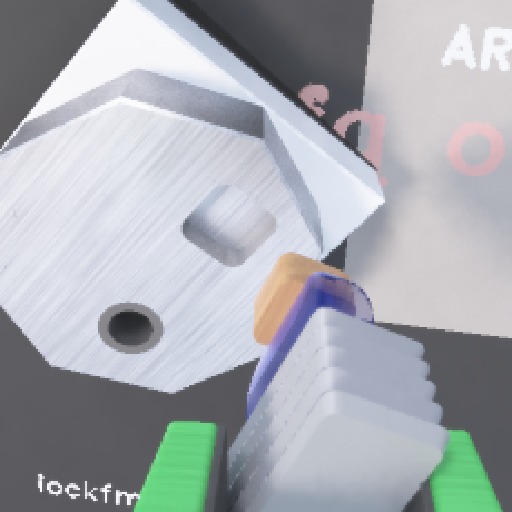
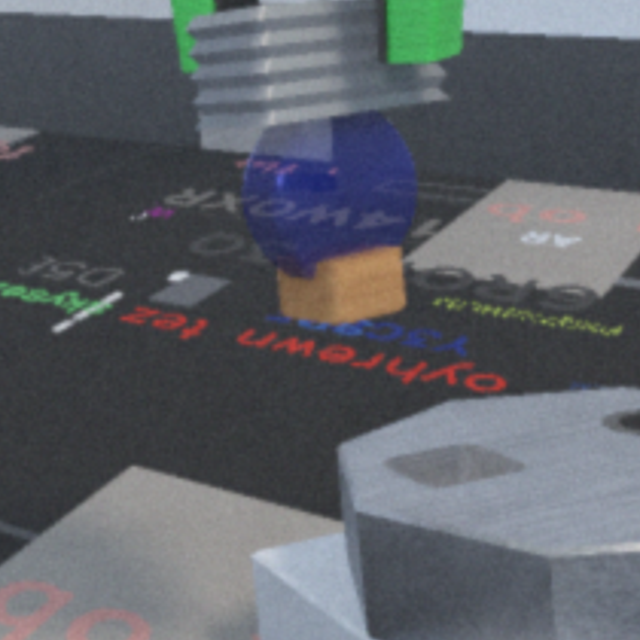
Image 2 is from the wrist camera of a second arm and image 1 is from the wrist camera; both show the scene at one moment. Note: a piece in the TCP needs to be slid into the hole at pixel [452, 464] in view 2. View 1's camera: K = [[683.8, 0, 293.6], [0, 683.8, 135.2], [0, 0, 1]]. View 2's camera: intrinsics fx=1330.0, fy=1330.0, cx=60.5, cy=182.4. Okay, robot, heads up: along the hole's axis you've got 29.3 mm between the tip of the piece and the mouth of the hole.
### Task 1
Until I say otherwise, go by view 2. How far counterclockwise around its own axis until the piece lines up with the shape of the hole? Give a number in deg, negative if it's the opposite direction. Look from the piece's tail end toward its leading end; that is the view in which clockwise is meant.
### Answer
-15.3
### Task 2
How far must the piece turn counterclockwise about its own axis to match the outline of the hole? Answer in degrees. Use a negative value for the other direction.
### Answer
-15.3
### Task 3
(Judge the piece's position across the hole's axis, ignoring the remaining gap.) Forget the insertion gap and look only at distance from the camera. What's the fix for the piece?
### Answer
Move it toward the camera.
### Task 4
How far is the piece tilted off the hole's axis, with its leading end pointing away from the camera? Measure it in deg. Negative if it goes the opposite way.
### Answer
0.0
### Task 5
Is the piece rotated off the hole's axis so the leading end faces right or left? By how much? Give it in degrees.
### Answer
0.0°
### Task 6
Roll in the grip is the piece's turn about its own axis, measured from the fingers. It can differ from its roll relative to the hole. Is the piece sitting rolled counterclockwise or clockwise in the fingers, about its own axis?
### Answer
clockwise
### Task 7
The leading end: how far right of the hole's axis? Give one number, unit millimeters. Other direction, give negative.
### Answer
-17.5
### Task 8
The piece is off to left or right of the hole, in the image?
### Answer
Left
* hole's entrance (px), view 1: (229, 227)
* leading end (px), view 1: (302, 290)
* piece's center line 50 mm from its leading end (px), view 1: (316, 473)
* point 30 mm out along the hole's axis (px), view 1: (222, 295)
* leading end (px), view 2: (343, 311)
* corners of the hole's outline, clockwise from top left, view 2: (373, 461), (469, 441), (535, 468), (433, 490)
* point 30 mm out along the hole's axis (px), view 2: (437, 307)
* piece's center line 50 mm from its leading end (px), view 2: (318, 54)
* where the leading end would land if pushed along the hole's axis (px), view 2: (357, 459)
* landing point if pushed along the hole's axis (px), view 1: (297, 224)
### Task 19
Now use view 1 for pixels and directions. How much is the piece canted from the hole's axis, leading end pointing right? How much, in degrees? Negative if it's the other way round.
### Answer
0.0
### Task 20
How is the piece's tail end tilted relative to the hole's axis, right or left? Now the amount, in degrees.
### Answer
0.0°
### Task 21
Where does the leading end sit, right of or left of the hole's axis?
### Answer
right
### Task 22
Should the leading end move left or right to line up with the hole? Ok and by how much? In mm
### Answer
left, 18.5 mm
